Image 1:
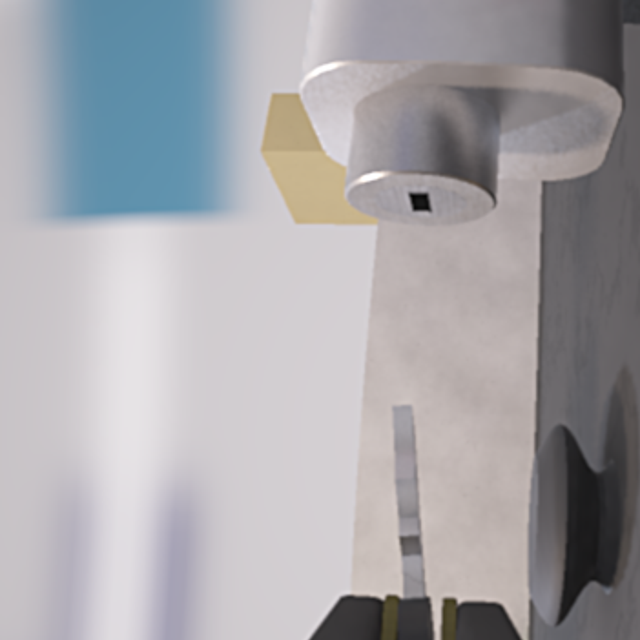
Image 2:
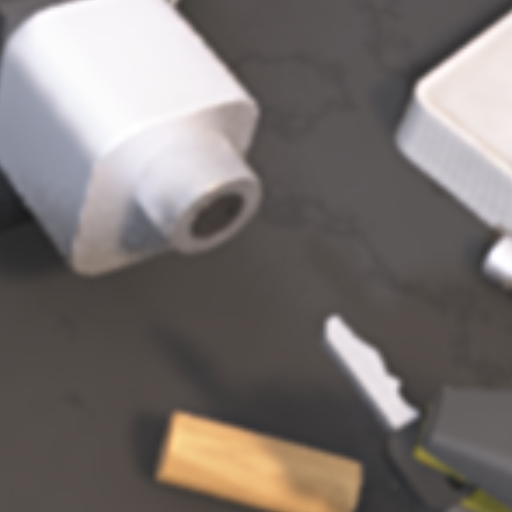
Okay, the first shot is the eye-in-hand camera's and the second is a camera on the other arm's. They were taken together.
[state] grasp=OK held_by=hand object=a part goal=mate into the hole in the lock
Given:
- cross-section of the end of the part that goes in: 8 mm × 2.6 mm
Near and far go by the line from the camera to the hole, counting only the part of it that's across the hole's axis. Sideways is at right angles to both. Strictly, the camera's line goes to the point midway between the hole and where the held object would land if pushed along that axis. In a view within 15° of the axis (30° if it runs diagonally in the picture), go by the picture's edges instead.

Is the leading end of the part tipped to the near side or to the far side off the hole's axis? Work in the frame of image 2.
Near side
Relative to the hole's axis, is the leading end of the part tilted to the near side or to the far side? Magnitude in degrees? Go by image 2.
10 degrees to the near side
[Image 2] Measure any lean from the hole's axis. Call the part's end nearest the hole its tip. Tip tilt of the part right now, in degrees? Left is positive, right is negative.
+2°
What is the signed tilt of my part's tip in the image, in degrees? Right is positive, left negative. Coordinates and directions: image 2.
-2°
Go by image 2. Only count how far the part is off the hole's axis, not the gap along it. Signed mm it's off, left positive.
-5.5 mm
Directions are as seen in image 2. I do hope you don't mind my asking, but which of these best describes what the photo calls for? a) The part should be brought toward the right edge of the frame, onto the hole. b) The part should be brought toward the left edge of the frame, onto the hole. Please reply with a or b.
b
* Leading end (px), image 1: (402, 407)
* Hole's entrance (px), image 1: (420, 202)
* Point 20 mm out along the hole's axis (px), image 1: (411, 331)
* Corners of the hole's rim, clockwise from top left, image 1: (407, 191), (428, 192), (432, 211), (412, 211)
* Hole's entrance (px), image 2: (217, 215)
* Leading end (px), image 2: (329, 321)
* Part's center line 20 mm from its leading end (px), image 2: (390, 401)
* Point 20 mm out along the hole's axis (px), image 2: (270, 287)
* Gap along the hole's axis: 31.8 mm
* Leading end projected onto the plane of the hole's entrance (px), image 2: (243, 207)
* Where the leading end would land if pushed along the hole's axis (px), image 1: (416, 185)
